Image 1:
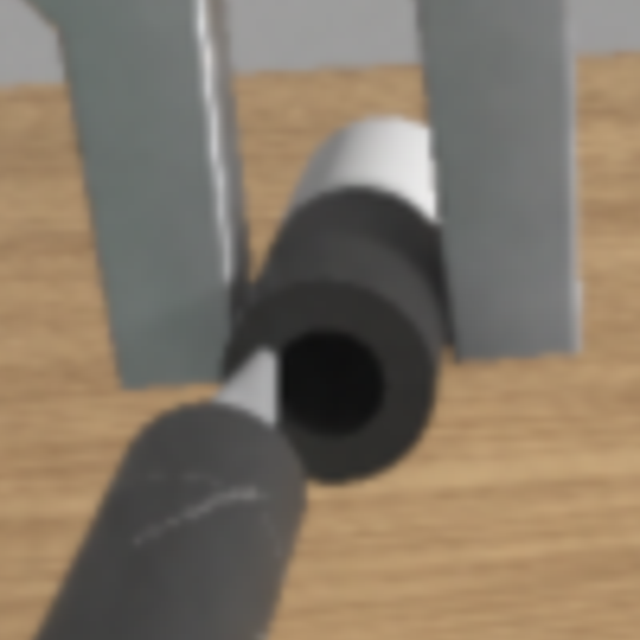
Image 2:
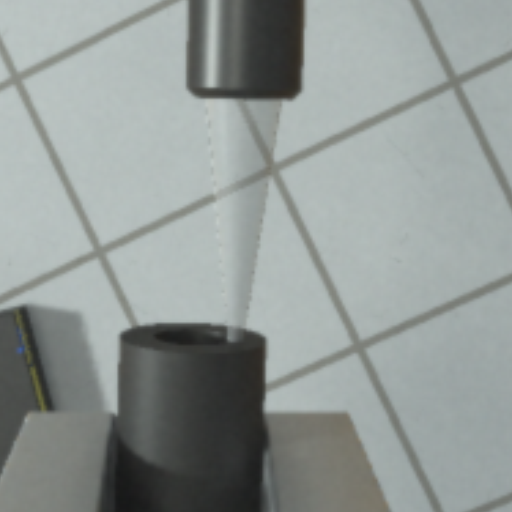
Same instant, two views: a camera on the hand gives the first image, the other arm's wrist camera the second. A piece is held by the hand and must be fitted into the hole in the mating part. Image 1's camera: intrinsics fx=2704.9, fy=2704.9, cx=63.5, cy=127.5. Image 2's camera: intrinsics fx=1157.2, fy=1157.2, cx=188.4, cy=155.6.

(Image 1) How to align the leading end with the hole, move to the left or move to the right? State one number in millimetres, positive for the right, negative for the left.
4.9
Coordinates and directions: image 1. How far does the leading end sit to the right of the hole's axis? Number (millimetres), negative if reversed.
-4.9
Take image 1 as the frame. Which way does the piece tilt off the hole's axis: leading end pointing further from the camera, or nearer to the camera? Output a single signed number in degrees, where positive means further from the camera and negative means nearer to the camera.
0.0
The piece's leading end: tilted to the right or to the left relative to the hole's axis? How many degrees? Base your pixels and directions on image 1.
0.0 degrees
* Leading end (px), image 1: [263, 360]
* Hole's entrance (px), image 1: [327, 383]
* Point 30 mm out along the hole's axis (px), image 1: [278, 543]
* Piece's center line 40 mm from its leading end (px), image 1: [177, 580]
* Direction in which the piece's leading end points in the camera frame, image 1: [0.19, -0.23, 0.95]
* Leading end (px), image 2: [235, 341]
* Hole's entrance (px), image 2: [193, 337]
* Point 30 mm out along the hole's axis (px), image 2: [201, 50]
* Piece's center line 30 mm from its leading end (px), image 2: [245, 49]
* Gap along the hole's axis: 0.2 mm
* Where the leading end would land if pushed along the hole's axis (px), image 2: [235, 342]
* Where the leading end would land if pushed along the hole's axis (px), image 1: [263, 360]
